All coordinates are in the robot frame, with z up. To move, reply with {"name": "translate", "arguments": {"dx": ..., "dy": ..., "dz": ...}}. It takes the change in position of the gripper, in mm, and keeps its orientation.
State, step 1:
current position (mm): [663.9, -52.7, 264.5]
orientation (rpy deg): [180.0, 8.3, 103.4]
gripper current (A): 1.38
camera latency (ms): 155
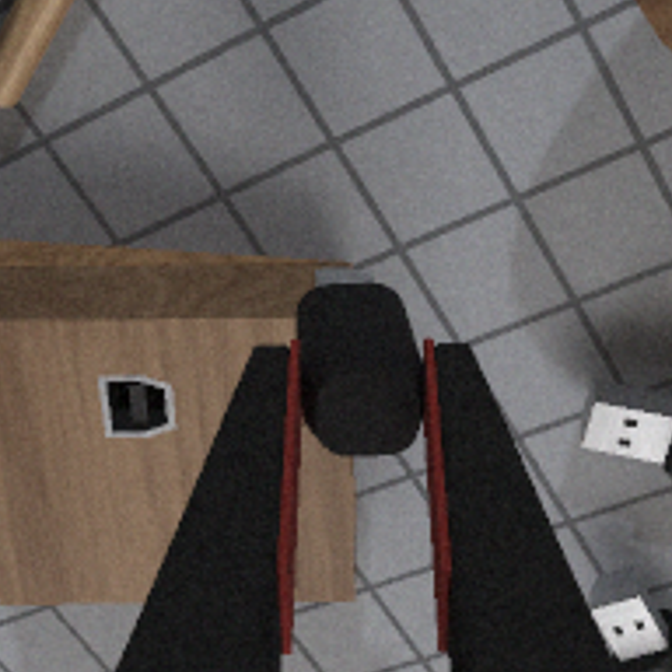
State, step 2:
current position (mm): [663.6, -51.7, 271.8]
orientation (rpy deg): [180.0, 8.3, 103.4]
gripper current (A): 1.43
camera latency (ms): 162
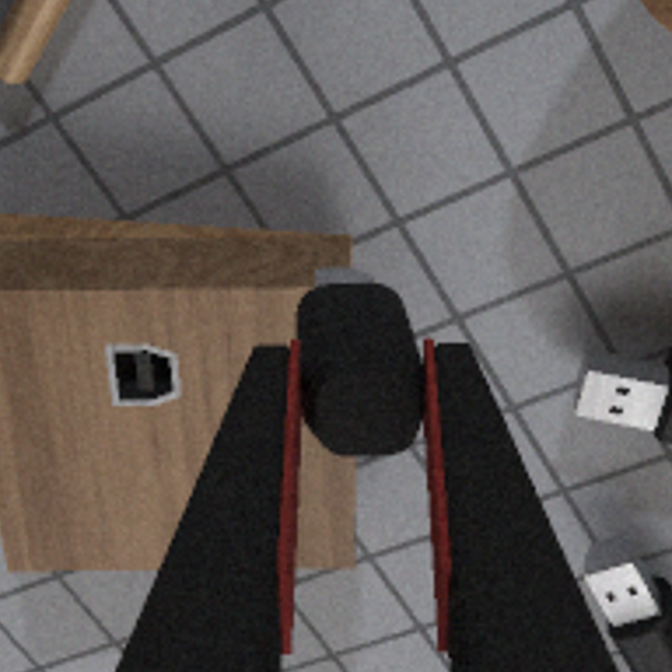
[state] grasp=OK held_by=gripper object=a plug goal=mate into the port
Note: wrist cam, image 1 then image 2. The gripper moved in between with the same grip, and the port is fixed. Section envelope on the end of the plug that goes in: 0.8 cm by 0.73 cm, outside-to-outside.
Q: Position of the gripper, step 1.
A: [663.9, -52.7, 264.5]
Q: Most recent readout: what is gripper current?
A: 1.43 A
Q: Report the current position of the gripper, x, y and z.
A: [663.6, -51.7, 271.8]
